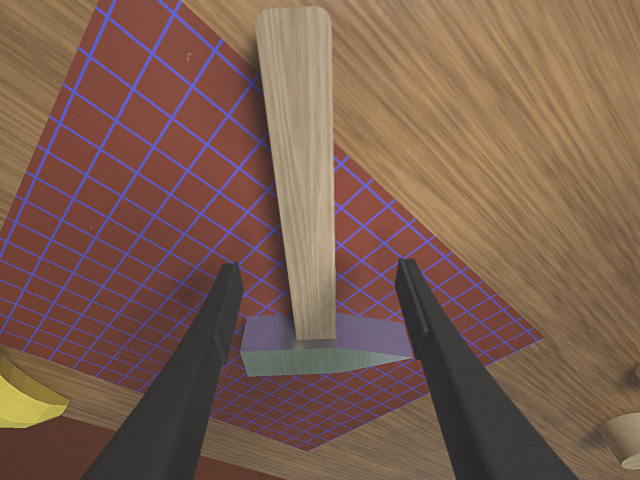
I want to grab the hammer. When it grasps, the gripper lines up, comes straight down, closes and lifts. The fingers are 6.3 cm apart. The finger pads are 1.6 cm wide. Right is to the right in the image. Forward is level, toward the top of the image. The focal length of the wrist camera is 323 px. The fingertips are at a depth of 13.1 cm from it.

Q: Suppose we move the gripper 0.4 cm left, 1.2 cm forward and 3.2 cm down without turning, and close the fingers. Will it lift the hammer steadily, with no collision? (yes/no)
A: no
